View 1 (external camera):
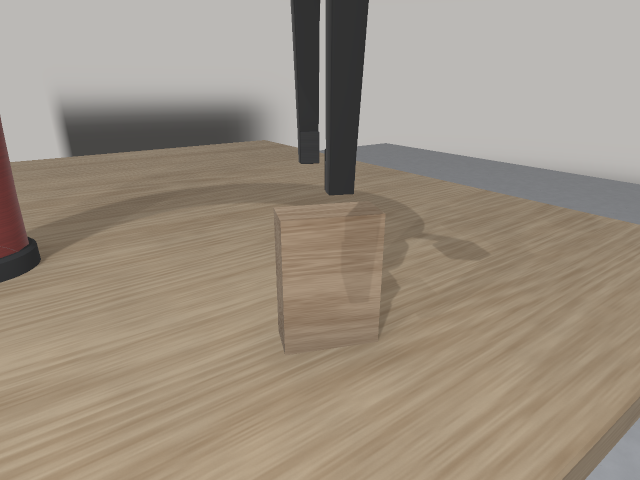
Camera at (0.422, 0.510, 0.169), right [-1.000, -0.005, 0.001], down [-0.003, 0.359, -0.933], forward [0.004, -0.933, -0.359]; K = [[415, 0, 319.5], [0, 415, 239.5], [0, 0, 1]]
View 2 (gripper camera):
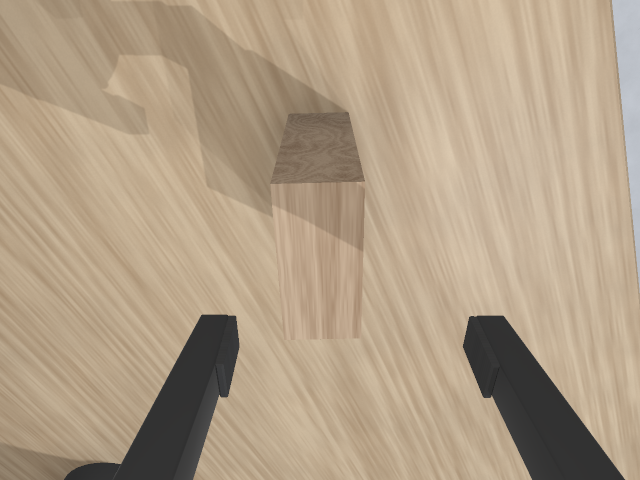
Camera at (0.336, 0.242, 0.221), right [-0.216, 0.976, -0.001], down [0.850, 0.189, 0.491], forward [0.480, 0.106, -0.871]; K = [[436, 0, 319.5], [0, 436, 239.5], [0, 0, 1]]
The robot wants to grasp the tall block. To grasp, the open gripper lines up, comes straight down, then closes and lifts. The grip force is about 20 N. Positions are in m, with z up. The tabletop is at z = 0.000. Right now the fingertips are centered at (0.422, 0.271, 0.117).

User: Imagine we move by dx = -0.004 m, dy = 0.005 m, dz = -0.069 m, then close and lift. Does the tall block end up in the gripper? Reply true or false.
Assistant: true
